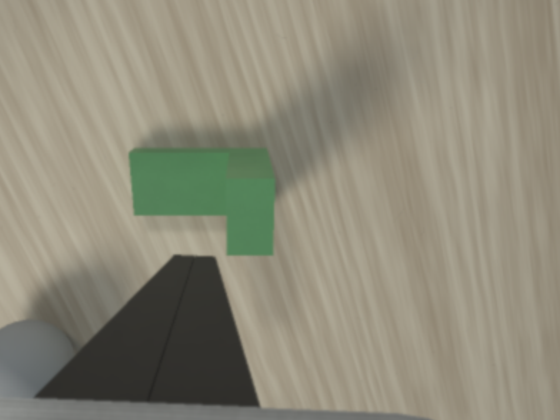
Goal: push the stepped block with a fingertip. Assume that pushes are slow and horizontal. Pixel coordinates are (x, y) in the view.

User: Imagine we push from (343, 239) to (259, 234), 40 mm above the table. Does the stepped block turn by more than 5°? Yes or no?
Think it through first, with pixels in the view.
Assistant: In the view, it goes mostly left.
The center of mass is at (224, 190). Projected to the push's height, it's at (223, 201).
The push's line passes below the center of mass.
Pushing left, below the center of mass, turns it clockwise.
Answer: Yes
